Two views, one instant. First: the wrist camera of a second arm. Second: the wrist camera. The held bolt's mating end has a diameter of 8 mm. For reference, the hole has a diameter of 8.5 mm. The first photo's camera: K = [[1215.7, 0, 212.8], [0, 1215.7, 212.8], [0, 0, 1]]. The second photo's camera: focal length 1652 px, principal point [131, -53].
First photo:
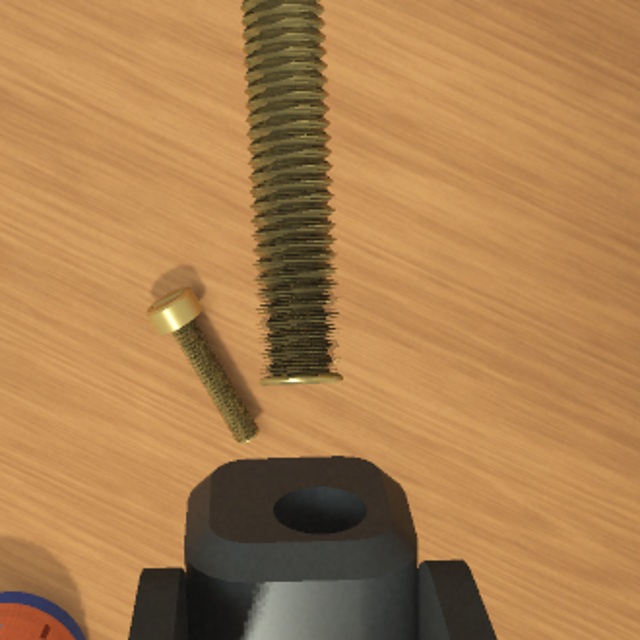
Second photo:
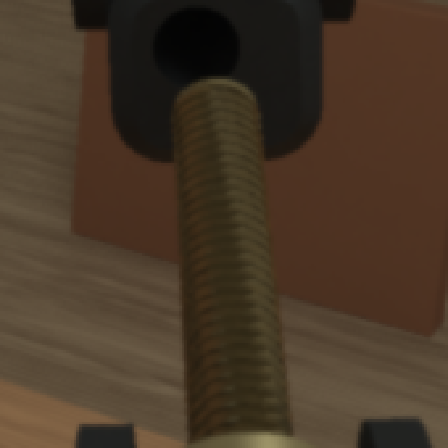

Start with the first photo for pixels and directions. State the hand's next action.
Tilt the held bolt's tail end 23 degrees toward the camera, pivoting on its tip. Move the held bolt 1.4 mm right and 2.1 mm toward the camera. Then push it straight in.
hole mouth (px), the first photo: [319, 509]
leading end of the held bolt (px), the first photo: [301, 383]
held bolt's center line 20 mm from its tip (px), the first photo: [290, 166]
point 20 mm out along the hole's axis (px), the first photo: [315, 303]
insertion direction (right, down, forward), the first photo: [0.04, 0.96, 0.27]
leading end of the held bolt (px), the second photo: [214, 108]
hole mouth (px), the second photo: [196, 48]
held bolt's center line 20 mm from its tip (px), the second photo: [227, 275]
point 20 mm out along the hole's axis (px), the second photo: [202, 118]
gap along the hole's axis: 11.6 mm
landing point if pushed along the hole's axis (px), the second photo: [210, 69]
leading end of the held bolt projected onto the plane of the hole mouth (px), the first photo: [304, 498]
